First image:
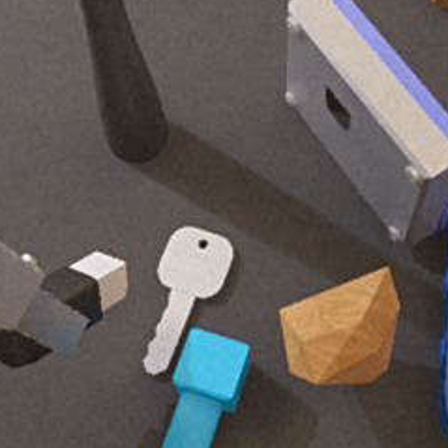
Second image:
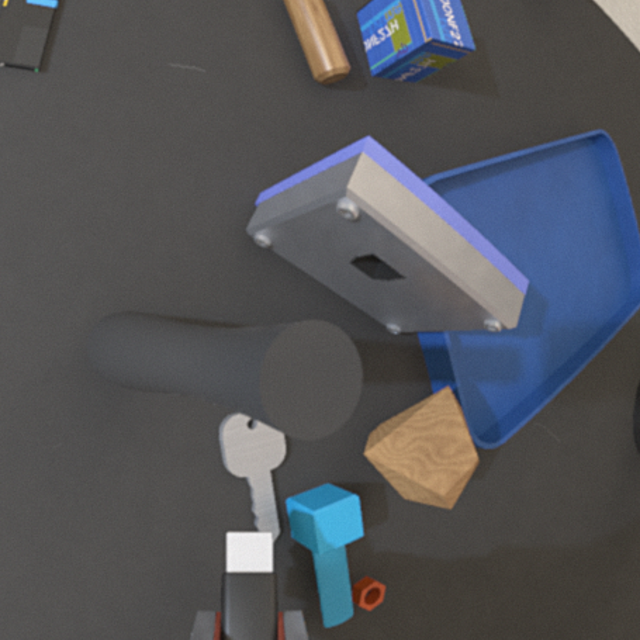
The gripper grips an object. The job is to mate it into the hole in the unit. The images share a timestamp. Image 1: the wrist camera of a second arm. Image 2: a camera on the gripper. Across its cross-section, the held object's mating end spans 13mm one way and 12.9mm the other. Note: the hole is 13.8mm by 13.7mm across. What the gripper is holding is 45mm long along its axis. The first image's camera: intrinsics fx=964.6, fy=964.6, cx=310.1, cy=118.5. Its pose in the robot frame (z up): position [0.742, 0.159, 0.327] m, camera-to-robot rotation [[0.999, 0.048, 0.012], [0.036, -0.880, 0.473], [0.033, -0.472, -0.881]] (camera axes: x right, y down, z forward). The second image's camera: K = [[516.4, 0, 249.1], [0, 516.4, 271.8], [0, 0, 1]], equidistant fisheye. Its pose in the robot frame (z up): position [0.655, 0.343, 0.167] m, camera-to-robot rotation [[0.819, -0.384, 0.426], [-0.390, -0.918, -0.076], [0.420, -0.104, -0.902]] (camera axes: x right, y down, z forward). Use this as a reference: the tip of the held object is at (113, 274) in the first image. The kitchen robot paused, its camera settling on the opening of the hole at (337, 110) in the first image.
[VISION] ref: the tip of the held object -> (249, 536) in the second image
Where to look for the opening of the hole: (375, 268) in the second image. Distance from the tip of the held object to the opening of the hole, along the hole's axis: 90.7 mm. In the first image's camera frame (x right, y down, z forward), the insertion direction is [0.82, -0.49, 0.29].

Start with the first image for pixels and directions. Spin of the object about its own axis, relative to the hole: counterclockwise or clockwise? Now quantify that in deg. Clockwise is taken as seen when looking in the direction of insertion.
counterclockwise, 32°

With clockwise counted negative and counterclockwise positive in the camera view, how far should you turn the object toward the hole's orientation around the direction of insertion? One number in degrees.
-32°
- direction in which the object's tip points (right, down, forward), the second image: [0.00, -0.77, 0.64]
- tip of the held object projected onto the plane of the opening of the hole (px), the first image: (343, 135)

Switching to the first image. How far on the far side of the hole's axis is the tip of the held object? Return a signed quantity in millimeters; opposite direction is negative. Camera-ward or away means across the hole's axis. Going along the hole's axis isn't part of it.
8.3

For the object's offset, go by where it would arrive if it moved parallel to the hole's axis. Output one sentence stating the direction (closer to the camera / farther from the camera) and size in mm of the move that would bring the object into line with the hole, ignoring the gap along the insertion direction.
Move it 8.3 mm closer to the camera.
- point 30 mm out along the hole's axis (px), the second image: (339, 355)
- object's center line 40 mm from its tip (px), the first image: (12, 335)

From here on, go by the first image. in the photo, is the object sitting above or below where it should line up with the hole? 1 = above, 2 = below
2

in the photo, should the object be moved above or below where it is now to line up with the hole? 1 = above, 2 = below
1
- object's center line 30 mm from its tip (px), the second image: (249, 631)

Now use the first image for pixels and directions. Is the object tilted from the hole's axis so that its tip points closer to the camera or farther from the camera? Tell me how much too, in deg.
farther, 32°
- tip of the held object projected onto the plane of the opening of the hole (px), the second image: (364, 279)
